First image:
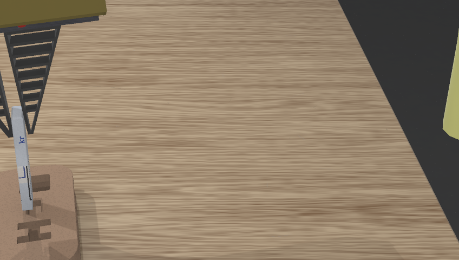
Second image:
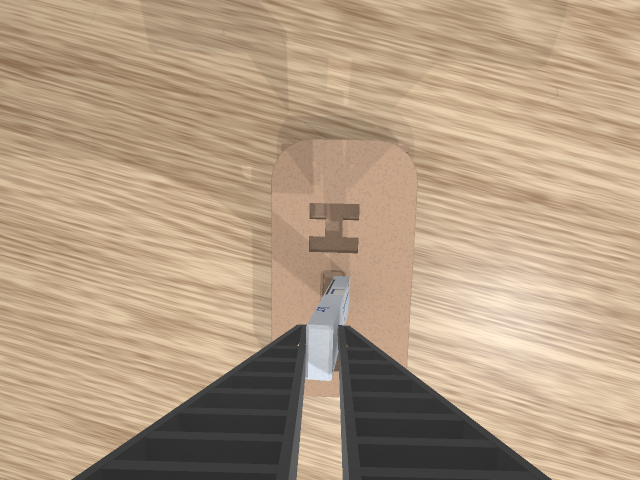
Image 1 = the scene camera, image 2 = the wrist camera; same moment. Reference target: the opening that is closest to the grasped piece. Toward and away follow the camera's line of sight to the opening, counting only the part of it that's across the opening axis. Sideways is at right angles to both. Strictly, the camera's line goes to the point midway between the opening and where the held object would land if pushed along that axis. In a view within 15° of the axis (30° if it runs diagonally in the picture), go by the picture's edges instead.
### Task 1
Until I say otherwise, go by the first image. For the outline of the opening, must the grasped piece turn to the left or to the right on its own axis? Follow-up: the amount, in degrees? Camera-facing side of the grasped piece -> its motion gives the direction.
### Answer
0 deg
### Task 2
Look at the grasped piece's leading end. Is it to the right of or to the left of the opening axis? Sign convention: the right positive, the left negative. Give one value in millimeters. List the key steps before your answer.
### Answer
Leading end at (27, 204), opening at (34, 206)
Gap along the axis ≈ 2.5 mm
Pushed straight in, it lands at (28, 206)
Its miss has a component of 6.2 px to the left
Scale that way ≈ 1.42 px/mm
Offset = 6.2 / 1.42 = 4.4 mm
Answer: -4.4
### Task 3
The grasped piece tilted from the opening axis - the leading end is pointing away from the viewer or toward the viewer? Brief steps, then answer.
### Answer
If it were straight, the grasped piece would be seen about 55° from end-on
It's seen about 50° from end-on
Its tail end leans 55 - 50 = 5° toward the viewer, so its leading end points away from the viewer
Answer: Away
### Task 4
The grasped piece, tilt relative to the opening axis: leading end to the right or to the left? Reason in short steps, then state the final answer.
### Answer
Leading end at (27, 204)
50 mm back along its center line: (21, 149)
If it were straight, that would be at (17, 146)
The difference has a component of 3.8 px to the right
At about 1.51 px/mm, that's 3.8 / 1.51 = 2.5 mm
Its tail end leans asin(2.5 / 50) = 3° that way, so its leading end points to the left
Answer: Left
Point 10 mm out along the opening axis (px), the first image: (32, 195)
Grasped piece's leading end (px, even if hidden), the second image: (341, 292)
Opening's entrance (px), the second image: (332, 290)
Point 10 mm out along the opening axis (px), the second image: (331, 296)
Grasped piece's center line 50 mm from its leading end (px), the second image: (330, 322)
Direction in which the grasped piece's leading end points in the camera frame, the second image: [0.13, -0.08, 0.99]
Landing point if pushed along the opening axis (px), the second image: (341, 290)
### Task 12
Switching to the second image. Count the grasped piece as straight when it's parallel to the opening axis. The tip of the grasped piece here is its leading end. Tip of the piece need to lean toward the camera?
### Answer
Yes
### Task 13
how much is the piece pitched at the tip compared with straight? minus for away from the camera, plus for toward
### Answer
-5°
